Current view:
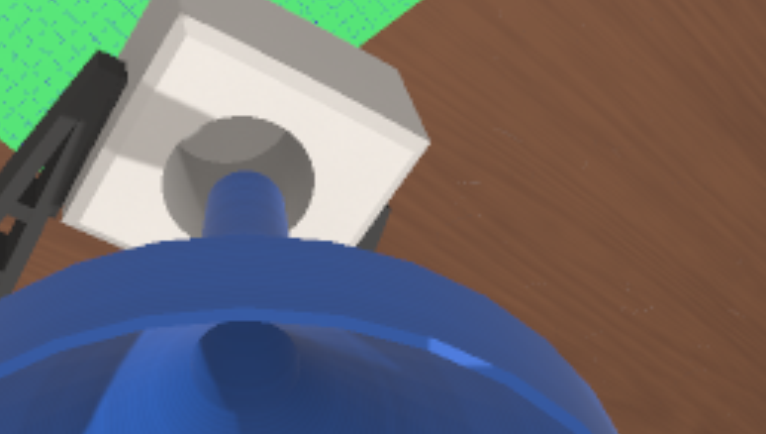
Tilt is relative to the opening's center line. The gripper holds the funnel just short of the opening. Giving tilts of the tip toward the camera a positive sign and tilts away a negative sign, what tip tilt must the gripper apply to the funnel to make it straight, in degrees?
+6°
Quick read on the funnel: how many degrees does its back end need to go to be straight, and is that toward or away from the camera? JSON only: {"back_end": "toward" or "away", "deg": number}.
{"back_end": "away", "deg": 6}
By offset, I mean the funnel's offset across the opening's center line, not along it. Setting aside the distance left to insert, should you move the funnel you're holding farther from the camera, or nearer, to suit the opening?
Farther
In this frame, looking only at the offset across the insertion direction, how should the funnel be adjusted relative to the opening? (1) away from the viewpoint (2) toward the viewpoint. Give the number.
1
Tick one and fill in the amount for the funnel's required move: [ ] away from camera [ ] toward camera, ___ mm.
Away from camera, 5 mm
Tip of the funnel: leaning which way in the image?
Right
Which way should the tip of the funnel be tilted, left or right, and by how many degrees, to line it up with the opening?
Left, 3 degrees
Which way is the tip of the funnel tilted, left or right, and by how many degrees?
Right, 3 degrees
